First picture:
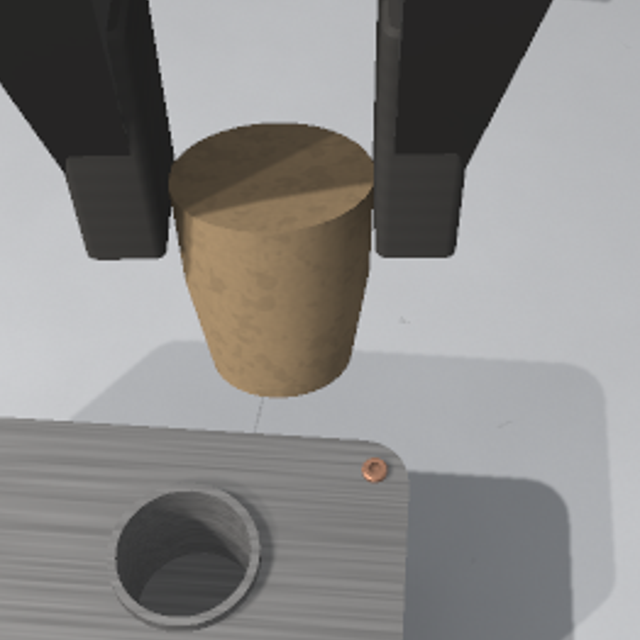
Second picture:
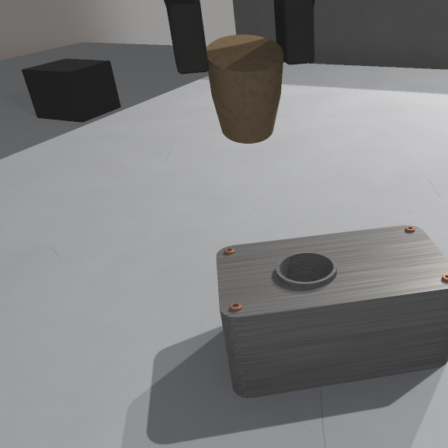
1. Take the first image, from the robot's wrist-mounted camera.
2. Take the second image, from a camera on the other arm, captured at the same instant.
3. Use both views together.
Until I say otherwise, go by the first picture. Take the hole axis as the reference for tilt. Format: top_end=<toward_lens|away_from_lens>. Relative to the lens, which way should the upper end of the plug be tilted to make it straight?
top_end=toward_lens
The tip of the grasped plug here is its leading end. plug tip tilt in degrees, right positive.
-2
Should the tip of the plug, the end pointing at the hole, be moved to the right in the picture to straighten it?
Yes
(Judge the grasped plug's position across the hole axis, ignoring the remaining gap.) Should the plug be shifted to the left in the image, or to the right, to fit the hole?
It should be shifted to the left.
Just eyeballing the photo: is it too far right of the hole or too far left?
It's too far right.
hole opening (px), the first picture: (183, 552)
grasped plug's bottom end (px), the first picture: (282, 351)
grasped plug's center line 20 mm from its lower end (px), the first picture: (273, 203)
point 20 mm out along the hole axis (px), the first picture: (167, 492)
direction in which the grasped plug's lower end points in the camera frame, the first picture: [0.03, 0.79, 0.62]
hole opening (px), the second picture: (306, 266)
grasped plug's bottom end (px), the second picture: (247, 128)
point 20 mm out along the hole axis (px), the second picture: (304, 218)
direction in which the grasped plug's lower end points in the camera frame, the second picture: [-0.06, 0.64, 0.76]
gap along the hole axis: 53.8 mm
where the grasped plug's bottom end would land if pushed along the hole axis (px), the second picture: (262, 275)
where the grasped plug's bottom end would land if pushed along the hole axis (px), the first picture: (296, 545)
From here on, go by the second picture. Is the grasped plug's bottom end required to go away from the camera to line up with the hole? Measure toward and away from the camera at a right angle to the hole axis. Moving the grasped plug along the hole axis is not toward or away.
yes
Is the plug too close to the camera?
Yes.
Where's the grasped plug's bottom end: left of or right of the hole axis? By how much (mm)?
left, 16.4 mm
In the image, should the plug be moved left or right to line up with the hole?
Right
